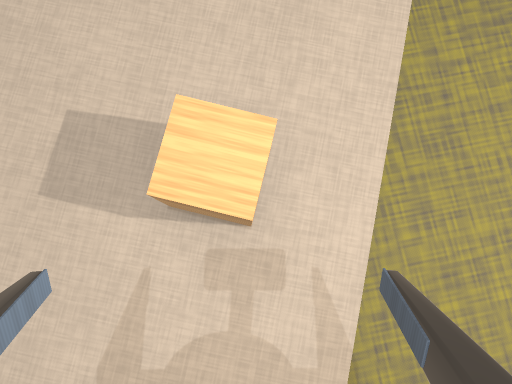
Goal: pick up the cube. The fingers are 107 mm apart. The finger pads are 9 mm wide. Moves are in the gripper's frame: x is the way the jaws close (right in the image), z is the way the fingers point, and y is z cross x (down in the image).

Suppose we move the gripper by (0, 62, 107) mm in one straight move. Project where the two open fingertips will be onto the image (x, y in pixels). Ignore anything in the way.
(150, 263) and (313, 262)

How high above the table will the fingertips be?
20 mm

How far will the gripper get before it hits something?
All the way
